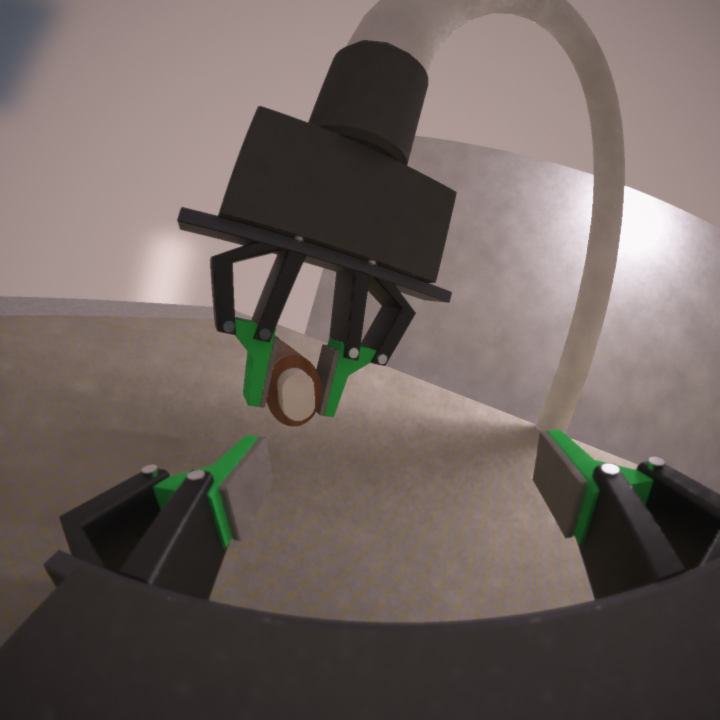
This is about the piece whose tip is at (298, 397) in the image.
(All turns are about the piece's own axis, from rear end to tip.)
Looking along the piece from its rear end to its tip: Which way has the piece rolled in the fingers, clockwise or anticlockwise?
Clockwise
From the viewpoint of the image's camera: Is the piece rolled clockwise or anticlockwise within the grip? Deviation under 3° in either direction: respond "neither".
Anticlockwise
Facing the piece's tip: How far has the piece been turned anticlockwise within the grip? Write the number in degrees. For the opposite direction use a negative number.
17.2
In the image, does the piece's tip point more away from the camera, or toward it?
Toward
